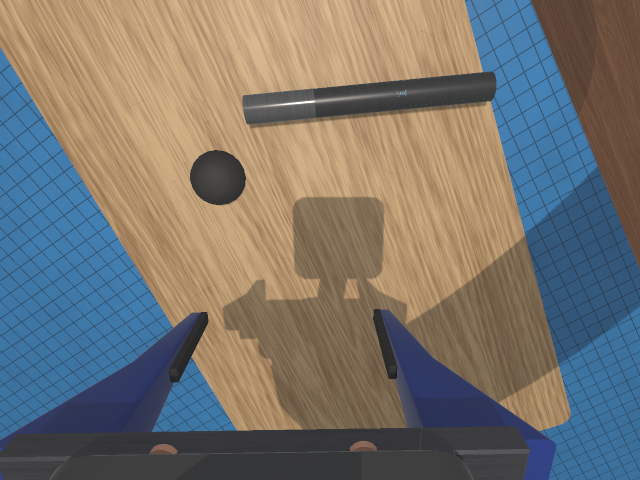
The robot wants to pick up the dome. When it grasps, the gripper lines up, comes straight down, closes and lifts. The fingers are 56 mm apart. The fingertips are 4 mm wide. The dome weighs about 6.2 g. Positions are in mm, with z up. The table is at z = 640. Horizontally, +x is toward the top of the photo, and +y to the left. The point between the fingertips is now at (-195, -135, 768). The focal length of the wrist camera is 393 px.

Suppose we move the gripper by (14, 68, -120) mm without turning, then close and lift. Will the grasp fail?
Yes.

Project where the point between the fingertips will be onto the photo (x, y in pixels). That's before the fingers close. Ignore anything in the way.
(193, 197)
